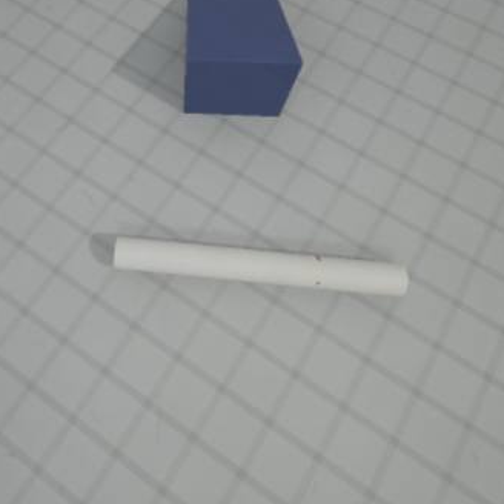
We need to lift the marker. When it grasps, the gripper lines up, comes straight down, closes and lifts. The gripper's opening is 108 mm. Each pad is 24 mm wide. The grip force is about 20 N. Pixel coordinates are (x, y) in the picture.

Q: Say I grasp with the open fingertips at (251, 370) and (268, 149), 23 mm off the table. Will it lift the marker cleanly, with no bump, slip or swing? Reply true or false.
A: false
